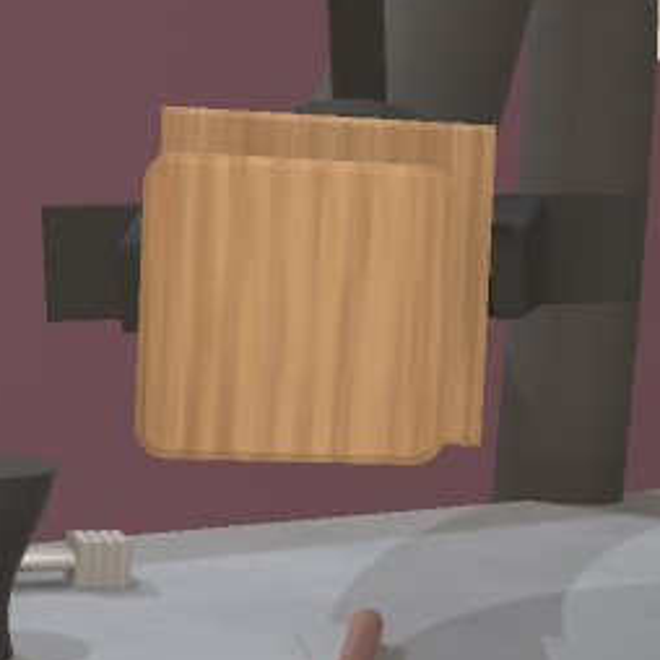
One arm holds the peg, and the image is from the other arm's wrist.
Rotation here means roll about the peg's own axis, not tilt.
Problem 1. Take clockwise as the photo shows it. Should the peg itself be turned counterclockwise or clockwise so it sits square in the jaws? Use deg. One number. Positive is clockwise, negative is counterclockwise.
-4
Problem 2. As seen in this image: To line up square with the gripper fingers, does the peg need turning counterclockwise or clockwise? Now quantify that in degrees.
4° counterclockwise
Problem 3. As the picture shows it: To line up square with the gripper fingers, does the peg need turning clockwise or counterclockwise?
counterclockwise
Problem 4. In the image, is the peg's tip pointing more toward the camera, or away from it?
toward
